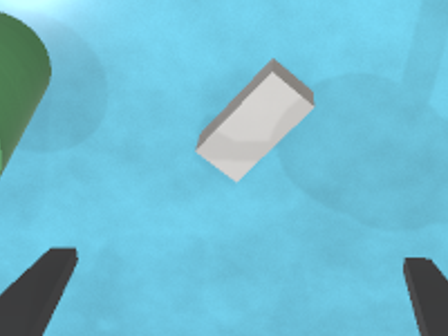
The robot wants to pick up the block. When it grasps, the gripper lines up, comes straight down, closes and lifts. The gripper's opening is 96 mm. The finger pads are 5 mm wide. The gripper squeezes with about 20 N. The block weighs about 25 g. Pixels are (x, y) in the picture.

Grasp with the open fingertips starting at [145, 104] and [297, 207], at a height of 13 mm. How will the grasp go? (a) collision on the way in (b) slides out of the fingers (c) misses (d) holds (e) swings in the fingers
d
